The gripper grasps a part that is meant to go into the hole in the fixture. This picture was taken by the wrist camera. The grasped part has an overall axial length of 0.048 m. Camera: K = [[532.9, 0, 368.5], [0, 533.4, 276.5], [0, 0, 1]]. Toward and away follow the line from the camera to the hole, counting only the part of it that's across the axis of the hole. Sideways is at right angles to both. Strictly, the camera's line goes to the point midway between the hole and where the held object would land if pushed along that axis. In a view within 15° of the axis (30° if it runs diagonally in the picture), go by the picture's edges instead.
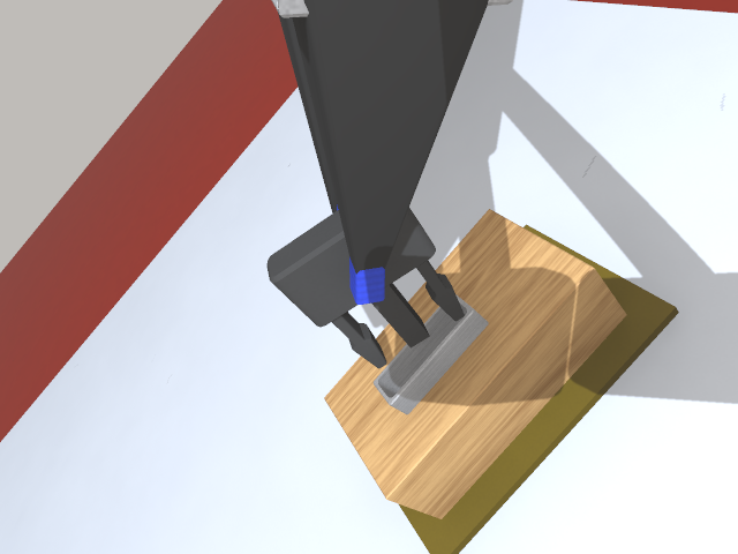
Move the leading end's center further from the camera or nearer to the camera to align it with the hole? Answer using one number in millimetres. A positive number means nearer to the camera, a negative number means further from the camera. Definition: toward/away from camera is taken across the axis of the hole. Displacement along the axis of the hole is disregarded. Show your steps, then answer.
Leading end at [416, 334], hole at [421, 347]
Gap along the axis ≈ 2.6 mm
Pushed straight in, it lands at [421, 337]
Its miss has a component of 5.3 px further from the camera
Scale that way ≈ 2.56 px/mm
Offset = 5.3 / 2.56 = 2.1 mm
Answer: 2.1
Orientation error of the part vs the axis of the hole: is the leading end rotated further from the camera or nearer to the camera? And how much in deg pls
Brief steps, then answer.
If it were straight, the part would be seen about 43° from end-on
It's seen about 42° from end-on
Its tail end leans 43 - 42 = 1° nearer to the camera, so its leading end points further from the camera
Answer: Further, 1°
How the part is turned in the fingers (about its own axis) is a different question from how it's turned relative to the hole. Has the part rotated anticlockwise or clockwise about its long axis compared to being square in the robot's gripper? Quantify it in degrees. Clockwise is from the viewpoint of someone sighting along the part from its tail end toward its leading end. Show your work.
Across its leading end, its midline runs from [374, 360] to [460, 307]
Square in the fingers, that would run from [374, 360] to [460, 307]
So it's rolled about 0°
Answer: 0°
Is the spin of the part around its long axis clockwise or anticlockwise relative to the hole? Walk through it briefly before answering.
Across its leading end, its midline runs from [374, 360] to [460, 307]
Matched to the hole, that would run from [379, 368] to [454, 300]
So it's rolled about 14° clockwise
Answer: Clockwise
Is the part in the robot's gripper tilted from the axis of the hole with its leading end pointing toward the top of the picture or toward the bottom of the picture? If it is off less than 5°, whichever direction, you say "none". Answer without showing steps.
Down
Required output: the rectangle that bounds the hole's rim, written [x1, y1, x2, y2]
[376, 295, 469, 400]
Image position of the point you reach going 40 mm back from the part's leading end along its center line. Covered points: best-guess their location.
[345, 249]
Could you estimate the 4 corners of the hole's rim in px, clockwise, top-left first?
[451, 295], [469, 310], [390, 400], [376, 381]
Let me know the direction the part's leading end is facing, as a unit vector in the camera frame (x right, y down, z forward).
[0.49, 0.59, 0.64]
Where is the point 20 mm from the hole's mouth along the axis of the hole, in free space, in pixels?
[380, 318]
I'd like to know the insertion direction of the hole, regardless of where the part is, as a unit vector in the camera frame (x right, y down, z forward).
[0.61, 0.48, 0.64]
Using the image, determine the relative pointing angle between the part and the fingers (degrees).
31°
